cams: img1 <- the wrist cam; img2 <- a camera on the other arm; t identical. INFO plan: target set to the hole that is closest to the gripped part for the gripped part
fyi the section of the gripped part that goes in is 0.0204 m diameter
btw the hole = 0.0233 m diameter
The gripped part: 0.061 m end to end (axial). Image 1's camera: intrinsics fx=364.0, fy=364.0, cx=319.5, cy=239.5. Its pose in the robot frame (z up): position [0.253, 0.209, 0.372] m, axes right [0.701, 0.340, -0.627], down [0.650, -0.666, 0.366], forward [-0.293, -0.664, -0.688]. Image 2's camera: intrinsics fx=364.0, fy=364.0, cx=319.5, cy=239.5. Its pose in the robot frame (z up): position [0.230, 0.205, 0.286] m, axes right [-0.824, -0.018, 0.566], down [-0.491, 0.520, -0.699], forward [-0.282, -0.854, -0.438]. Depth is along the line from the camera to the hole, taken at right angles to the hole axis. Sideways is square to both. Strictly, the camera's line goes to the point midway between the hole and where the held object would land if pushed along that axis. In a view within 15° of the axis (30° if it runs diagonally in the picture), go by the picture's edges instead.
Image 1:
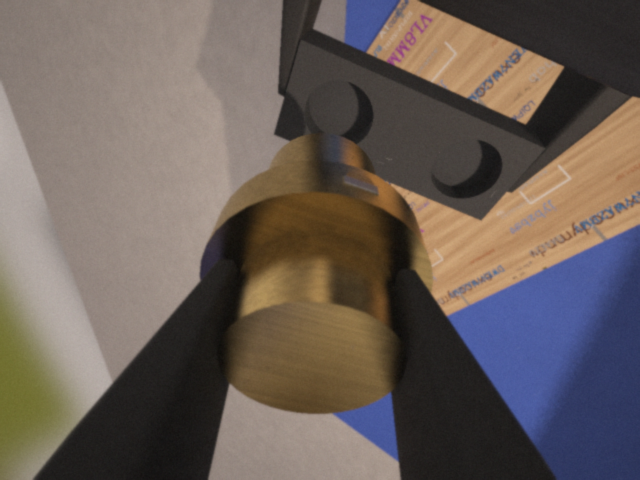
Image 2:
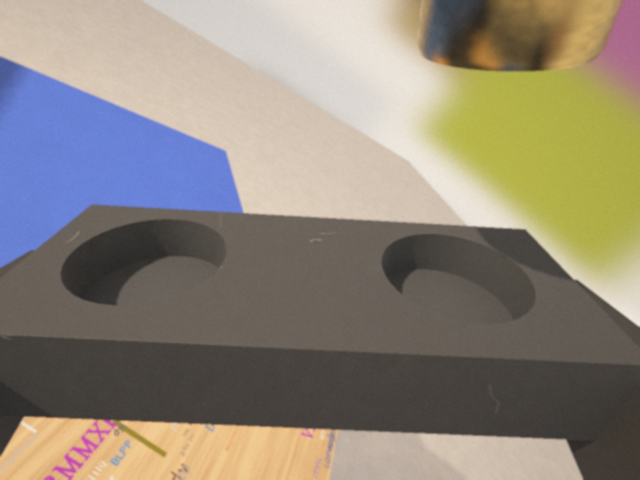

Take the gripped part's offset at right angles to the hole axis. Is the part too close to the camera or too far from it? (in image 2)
Too far

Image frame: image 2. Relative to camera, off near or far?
Far

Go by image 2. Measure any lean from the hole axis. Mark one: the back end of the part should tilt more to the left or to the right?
right

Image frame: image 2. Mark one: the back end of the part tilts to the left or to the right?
left

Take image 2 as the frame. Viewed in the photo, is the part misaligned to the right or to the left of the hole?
Left

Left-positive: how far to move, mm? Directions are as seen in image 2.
-2.3 mm

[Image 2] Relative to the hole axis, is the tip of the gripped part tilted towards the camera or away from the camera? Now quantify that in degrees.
Away, 9°

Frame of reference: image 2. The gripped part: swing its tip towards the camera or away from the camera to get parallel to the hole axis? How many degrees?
Towards, 9°
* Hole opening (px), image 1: (338, 116)
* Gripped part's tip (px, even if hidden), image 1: (322, 171)
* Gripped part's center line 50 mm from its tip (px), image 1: (314, 307)
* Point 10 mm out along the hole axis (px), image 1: (334, 128)
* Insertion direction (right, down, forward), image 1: [0.18, -0.65, 0.74]
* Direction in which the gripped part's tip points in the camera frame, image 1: [0.03, -0.61, 0.79]
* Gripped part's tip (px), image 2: (502, 51)
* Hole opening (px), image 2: (454, 271)
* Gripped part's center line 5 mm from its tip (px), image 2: (513, 2)
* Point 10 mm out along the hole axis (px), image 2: (472, 215)
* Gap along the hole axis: 0.0308 m
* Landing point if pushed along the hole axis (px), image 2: (442, 259)
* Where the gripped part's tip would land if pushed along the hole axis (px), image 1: (337, 125)
